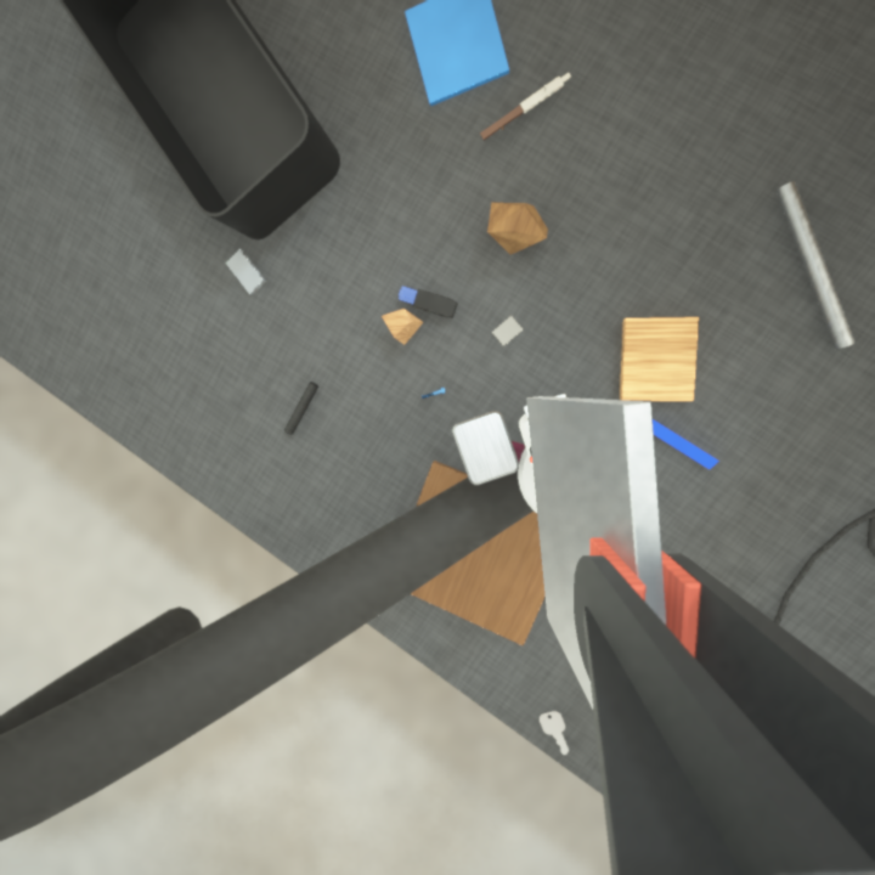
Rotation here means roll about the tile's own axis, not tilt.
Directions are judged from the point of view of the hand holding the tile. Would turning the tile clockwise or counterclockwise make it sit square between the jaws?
clockwise
